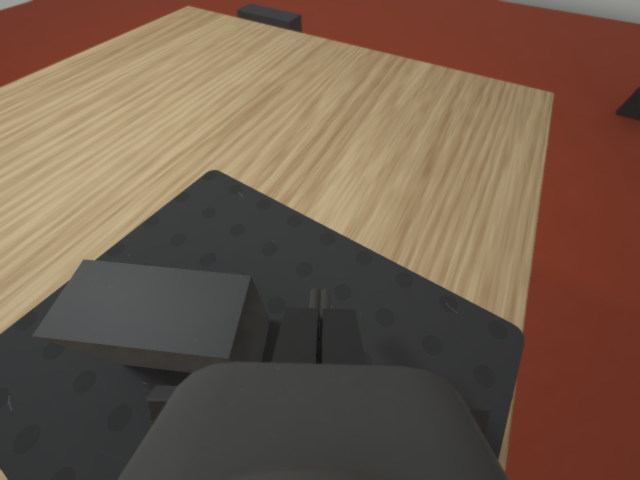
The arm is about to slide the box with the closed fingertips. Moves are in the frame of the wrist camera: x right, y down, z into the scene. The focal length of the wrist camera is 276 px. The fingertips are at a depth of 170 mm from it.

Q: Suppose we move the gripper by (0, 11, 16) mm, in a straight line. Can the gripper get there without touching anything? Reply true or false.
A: true
